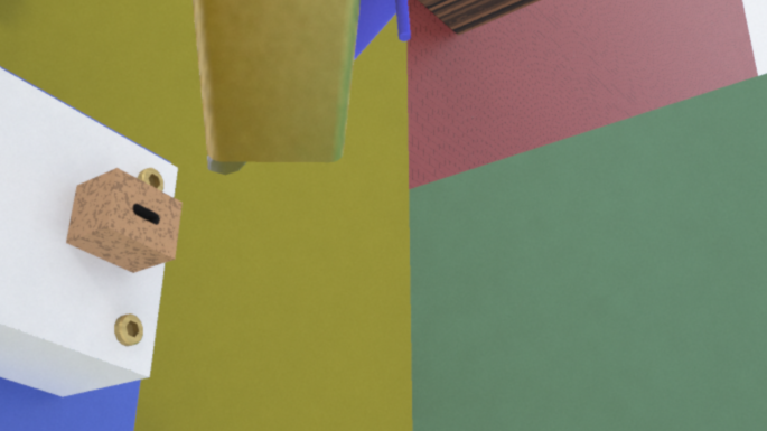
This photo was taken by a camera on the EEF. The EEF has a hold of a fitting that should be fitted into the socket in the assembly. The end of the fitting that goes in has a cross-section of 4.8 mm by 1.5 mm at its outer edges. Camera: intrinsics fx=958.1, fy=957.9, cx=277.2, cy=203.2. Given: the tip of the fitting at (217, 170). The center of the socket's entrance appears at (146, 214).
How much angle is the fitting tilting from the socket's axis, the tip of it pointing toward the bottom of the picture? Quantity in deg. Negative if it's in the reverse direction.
17
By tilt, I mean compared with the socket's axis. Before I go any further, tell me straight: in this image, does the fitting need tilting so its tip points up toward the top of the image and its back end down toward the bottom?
Yes
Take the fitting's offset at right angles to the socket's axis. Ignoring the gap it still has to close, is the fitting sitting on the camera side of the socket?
Yes
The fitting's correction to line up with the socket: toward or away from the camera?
Away
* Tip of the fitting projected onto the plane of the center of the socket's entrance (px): (130, 204)
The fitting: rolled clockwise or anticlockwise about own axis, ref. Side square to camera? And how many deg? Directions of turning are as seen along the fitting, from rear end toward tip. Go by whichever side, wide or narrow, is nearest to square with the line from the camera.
31 deg anticlockwise
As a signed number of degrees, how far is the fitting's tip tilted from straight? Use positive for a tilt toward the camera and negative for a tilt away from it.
-12°
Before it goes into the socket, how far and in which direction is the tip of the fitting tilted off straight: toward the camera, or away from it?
12° away from the camera
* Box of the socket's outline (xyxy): [132, 203, 159, 224]
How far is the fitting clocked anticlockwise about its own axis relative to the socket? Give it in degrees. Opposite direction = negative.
0
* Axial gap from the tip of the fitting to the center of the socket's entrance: 17.3 mm
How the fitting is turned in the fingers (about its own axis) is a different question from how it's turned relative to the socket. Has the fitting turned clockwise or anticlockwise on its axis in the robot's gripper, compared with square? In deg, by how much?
0 deg
